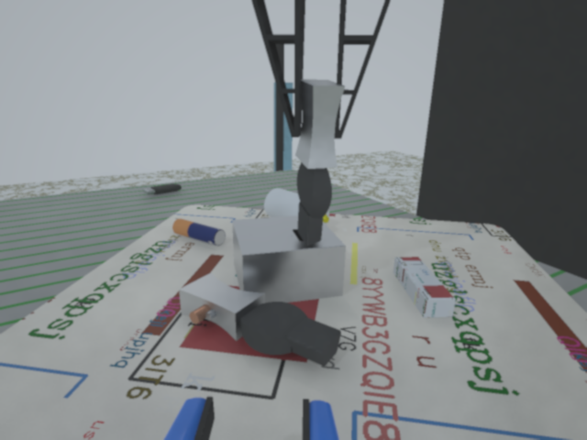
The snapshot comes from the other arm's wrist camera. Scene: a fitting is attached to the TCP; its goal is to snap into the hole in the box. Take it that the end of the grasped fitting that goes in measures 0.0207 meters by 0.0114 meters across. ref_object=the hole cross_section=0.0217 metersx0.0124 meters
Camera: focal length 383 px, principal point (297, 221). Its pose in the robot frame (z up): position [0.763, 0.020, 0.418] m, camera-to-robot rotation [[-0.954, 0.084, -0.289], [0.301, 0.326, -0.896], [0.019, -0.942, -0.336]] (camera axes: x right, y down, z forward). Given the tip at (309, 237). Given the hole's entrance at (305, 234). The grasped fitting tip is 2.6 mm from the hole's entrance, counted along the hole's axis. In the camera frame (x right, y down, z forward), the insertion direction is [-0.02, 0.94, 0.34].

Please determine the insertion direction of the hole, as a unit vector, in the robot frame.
[0.00, 0.00, -1.00]

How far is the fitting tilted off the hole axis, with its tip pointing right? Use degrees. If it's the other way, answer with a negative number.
-1.9

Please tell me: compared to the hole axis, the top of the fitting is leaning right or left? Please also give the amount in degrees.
Right, 1.9°

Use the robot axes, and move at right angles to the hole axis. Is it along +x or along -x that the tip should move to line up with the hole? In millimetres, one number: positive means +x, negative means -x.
-0.7

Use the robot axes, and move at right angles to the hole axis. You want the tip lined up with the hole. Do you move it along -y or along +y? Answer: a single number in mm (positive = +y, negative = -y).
-11.4

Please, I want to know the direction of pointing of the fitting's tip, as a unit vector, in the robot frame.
[-0.01, -0.12, -0.99]

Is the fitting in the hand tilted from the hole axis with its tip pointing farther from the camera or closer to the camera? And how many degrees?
Farther, 6.9°

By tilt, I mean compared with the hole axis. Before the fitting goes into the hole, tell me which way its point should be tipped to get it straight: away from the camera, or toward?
Toward

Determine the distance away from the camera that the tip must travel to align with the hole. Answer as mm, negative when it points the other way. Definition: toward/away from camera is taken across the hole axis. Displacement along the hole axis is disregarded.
+10.9
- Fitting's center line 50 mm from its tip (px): (315, 161)
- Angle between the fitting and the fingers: 7.1°
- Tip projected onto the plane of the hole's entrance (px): (309, 240)
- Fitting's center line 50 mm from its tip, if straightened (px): (312, 159)
